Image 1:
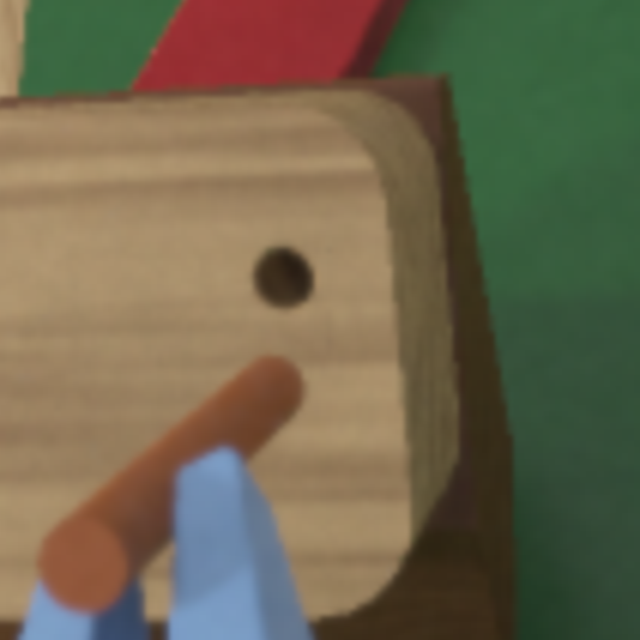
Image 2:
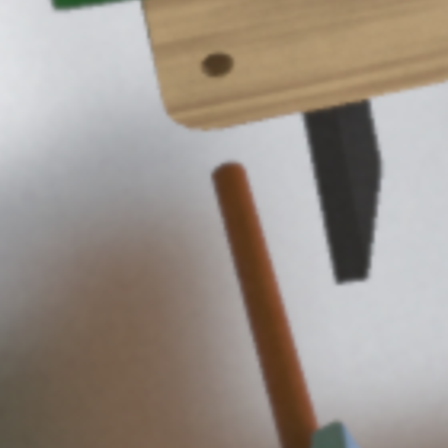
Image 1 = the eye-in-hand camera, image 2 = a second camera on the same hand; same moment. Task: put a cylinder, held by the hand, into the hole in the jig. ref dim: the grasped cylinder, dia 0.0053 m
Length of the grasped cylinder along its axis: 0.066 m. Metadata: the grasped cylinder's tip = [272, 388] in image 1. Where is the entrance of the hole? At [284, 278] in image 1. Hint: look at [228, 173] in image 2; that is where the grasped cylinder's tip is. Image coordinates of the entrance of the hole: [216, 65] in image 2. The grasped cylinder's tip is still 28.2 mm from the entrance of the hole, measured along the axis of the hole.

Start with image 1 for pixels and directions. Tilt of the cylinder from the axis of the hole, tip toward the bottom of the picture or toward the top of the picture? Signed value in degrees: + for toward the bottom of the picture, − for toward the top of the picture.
-1
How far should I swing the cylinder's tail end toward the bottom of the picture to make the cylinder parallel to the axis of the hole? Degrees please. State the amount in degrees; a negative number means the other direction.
-1
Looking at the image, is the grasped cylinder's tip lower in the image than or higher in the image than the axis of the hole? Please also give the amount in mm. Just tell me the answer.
lower, 5.9 mm
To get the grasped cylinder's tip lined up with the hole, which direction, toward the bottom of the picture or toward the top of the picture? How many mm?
up, 5.9 mm
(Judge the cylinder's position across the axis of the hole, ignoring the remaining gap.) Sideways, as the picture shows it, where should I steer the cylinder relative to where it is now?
Further left
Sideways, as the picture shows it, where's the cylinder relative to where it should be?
Too far right
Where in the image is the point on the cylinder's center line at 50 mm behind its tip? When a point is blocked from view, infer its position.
[142, 509]
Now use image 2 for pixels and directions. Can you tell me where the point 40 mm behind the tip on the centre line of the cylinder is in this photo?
[292, 409]
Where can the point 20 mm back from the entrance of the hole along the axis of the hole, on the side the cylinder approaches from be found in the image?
[240, 155]
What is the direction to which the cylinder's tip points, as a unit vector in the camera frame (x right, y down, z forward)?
[-0.20, -0.60, 0.78]
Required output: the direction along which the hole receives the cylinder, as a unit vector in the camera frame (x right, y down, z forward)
[-0.19, -0.61, 0.77]
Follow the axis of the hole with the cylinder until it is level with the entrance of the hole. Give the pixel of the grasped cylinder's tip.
[195, 43]
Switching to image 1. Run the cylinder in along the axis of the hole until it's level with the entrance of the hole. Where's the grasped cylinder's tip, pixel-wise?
[321, 346]
